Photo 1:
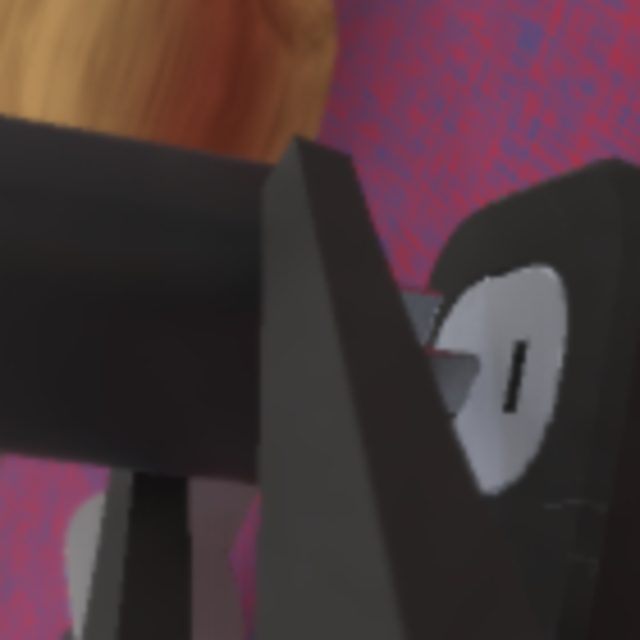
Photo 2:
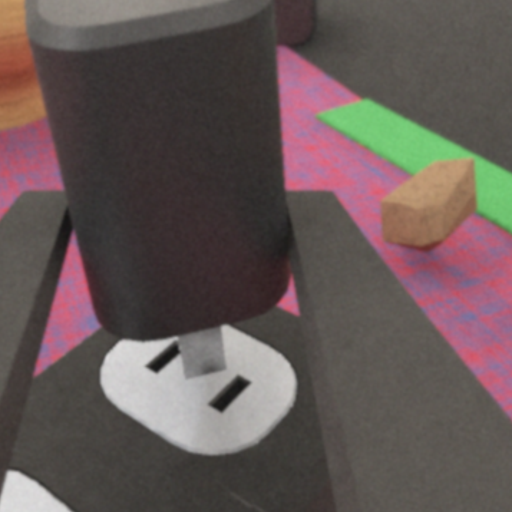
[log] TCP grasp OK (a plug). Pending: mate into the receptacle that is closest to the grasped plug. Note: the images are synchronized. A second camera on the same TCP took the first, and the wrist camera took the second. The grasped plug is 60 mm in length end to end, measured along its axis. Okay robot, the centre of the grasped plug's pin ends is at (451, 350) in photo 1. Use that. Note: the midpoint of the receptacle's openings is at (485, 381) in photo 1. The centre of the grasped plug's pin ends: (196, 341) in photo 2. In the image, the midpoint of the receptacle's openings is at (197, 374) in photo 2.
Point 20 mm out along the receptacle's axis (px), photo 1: (310, 333)
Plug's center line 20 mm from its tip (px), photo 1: (273, 323)
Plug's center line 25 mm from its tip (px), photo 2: (177, 214)
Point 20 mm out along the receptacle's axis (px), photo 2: (191, 267)
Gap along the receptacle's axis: 3 mm
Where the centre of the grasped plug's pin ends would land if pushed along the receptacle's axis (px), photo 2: (197, 358)
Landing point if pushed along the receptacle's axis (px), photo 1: (480, 358)
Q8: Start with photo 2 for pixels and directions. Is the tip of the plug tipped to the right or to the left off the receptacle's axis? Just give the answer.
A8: Right
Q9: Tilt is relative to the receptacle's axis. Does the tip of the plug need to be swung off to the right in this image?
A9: No.
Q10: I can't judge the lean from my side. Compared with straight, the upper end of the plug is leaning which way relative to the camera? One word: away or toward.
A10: toward
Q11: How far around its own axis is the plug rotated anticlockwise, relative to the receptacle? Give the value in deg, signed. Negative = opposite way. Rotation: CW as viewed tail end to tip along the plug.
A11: -39
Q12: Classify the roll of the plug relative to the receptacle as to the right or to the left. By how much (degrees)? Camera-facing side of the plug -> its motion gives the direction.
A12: Left, 39°
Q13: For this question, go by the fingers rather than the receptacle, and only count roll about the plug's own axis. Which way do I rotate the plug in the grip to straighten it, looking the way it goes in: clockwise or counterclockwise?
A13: clockwise
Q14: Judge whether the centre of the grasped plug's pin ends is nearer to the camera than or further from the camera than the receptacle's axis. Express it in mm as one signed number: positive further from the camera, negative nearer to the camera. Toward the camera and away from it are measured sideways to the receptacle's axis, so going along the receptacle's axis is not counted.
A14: +3
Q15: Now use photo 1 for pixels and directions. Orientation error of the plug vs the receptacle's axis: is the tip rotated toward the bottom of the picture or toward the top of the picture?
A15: Up
